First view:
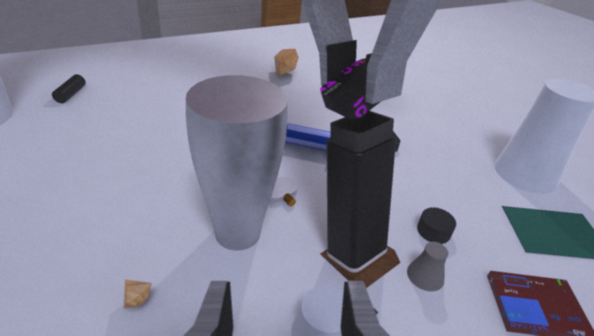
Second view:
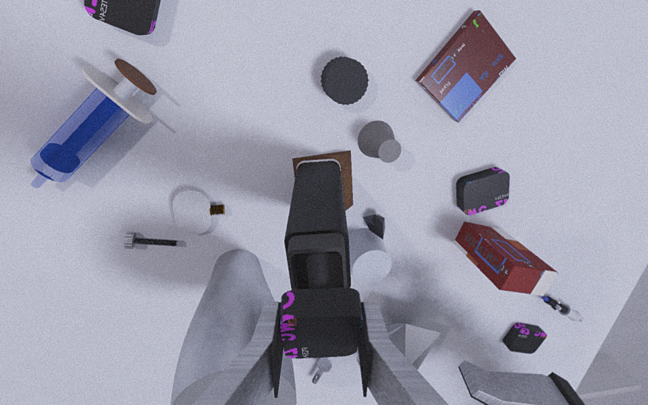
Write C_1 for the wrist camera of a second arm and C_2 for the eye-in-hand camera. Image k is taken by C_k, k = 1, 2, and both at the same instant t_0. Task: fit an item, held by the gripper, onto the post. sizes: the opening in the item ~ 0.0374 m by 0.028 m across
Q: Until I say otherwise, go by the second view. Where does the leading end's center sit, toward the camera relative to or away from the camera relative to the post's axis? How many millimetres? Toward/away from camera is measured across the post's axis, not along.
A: away, 2.5 mm
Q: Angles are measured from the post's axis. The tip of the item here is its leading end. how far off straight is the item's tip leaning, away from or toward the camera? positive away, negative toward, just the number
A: -20°
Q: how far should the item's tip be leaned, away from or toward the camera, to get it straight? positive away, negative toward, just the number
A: +20°
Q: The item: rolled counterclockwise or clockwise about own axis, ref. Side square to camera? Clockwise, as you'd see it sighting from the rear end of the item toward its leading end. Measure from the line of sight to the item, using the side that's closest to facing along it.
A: clockwise
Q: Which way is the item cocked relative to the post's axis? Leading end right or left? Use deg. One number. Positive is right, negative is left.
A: -3
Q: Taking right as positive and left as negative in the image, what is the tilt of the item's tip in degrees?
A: -3°
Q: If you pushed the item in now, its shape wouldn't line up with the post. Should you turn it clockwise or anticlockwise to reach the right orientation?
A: Turn it anticlockwise.
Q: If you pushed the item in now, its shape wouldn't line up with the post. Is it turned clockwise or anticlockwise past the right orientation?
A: It's turned clockwise past it.
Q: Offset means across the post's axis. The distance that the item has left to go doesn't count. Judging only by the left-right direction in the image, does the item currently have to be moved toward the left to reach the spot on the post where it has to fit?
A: Yes
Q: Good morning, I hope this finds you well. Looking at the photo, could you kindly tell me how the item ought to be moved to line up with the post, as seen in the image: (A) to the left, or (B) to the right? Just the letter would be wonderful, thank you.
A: A
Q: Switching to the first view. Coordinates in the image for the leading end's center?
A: [361, 95]
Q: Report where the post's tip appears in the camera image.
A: [362, 121]
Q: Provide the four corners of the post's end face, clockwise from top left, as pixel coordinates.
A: [327, 123], [365, 109], [396, 119], [358, 135]
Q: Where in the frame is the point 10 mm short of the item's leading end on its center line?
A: [358, 82]
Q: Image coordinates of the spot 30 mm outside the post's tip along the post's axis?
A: [363, 75]
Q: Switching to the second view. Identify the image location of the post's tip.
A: [318, 280]
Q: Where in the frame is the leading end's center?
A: [320, 312]
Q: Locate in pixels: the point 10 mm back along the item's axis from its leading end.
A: [321, 334]
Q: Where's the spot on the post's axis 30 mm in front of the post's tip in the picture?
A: [317, 328]
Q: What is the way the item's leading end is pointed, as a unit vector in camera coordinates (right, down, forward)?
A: [-0.06, -0.73, 0.68]
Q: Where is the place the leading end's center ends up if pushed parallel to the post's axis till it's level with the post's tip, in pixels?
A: [320, 284]
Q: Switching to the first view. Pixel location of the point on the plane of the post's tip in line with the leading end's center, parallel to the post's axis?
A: [360, 122]
